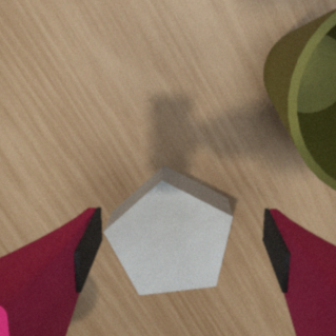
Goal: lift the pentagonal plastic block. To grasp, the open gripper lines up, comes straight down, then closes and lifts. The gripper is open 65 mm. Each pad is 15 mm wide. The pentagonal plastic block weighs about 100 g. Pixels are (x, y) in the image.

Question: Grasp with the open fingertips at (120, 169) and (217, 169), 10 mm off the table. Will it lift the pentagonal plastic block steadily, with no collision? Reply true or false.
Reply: false
